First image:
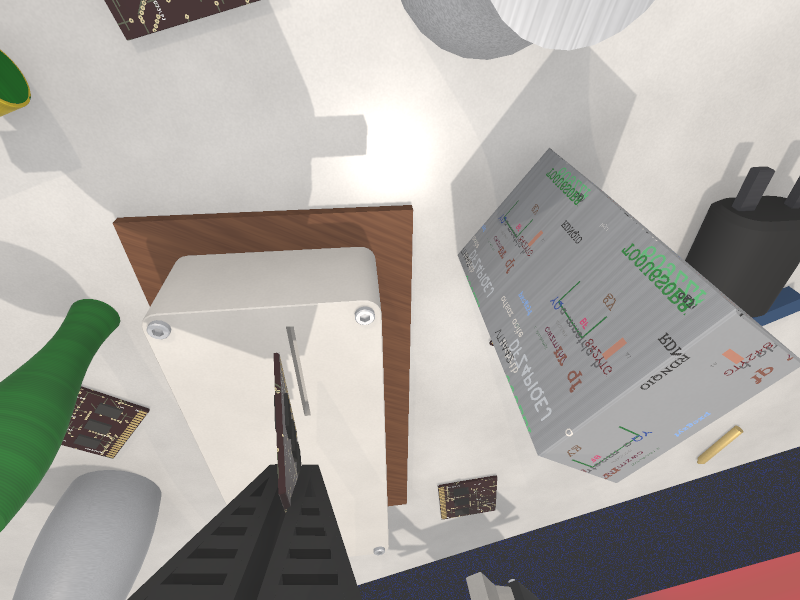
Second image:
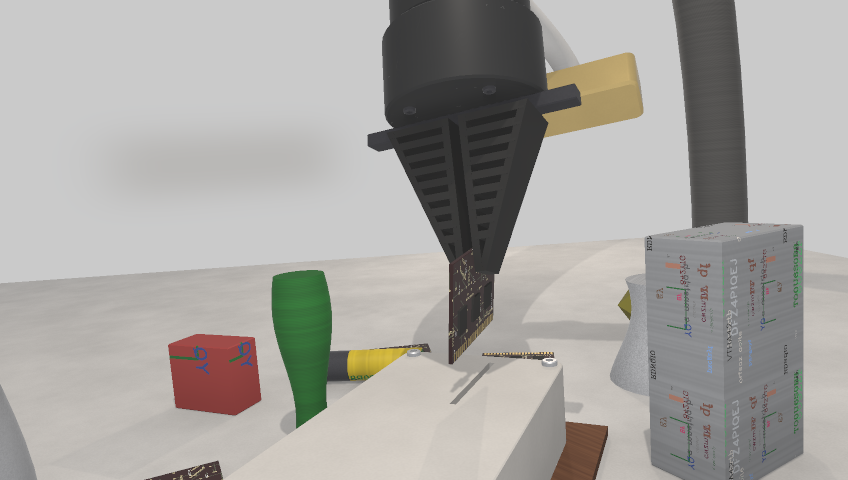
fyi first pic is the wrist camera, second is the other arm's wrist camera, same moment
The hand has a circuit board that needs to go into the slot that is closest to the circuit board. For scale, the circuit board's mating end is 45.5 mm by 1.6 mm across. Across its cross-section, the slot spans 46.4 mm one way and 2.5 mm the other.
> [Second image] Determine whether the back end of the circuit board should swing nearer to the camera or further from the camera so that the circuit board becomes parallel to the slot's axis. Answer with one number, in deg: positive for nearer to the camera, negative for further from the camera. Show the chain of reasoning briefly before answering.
If it were straight, the circuit board would be seen about 74° from end-on
It's seen about 64° from end-on
Its back end leans 74 - 64 = 10° nearer to the camera, so its leading end points further from the camera
=> -10
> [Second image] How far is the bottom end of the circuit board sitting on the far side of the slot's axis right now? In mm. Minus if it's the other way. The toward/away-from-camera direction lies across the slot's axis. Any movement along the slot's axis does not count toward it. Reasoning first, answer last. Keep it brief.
The second image: leading end at [472, 340], slot at [474, 381]
The first image: leading end at [286, 396], slot at [299, 375]
Let g be the gap along the axis, d the offset away from the second image's camera, and s the offset to the right in the second image
s ≈ 0.5 mm
In the second image it looks 16.3 mm out along the axis: 0.94 g + 0.35 d = 16.3
In the first image it looks 6.9 mm out along the axis: 0.74 g - 0.57 d - 0.36 s = 6.9
Solving: g = 14.8 mm, d = 6.8 mm
=> +6.8
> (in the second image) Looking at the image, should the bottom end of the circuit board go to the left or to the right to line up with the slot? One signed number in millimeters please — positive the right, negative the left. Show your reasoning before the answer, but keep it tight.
Leading end at [472, 340], slot at [474, 381]
Gap along the axis ≈ 14.8 mm
Pushed straight in, it lands at [474, 375]
Its miss has a component of 1.2 px to the right
Scale that way ≈ 2.48 px/mm
Offset = 1.2 / 2.48 = 0.5 mm
=> -0.5
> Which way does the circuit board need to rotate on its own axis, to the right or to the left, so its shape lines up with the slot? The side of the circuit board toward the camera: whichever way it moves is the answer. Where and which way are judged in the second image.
right
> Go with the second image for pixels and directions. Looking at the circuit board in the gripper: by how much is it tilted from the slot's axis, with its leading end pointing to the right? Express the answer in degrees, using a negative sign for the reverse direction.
-4
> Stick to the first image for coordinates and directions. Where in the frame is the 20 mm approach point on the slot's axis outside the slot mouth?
[294, 422]
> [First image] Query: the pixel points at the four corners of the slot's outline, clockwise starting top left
[285, 326], [293, 326], [310, 415], [304, 416]
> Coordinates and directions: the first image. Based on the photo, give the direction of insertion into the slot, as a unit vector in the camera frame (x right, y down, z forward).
[-0.12, -0.59, 0.80]
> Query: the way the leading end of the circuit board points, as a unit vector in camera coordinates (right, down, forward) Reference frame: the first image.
[-0.24, -0.68, 0.70]
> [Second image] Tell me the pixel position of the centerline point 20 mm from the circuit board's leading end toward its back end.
[473, 294]
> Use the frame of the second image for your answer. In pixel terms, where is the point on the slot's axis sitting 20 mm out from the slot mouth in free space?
[470, 332]
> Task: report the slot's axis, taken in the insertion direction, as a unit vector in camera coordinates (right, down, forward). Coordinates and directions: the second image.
[0.07, 0.99, 0.11]
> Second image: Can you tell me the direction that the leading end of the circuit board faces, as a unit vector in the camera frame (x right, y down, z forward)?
[0.00, 0.96, 0.27]
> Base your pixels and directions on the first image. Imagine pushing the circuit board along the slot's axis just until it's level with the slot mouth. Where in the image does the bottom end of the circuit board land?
[291, 362]
